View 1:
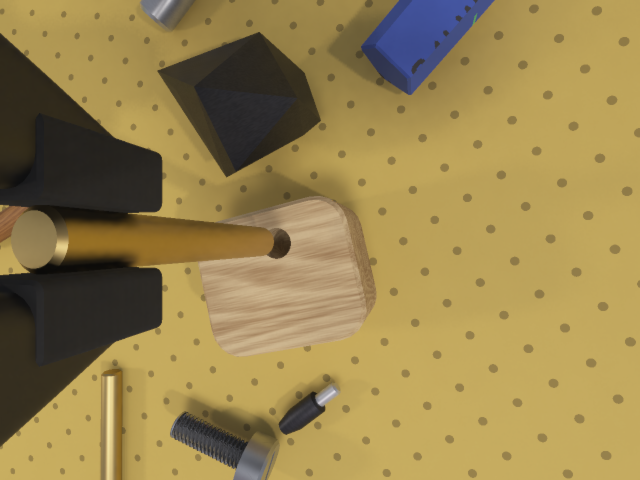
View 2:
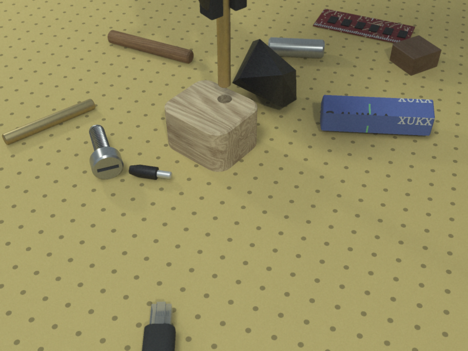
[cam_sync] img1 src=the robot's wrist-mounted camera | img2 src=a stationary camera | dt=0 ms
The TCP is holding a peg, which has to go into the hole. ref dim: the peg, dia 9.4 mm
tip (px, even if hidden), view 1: [261, 241]
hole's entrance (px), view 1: [276, 243]
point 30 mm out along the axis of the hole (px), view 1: [238, 244]
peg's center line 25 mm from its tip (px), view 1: [223, 241]
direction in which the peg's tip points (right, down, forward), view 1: [0.24, 0.01, 0.97]
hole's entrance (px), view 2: [224, 98]
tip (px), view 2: [224, 85]
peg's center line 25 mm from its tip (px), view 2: [223, 55]
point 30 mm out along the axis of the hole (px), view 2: [223, 64]
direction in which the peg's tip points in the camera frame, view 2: [0.00, 0.72, 0.69]
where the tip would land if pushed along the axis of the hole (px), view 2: [224, 98]
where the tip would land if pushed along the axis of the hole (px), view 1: [274, 241]
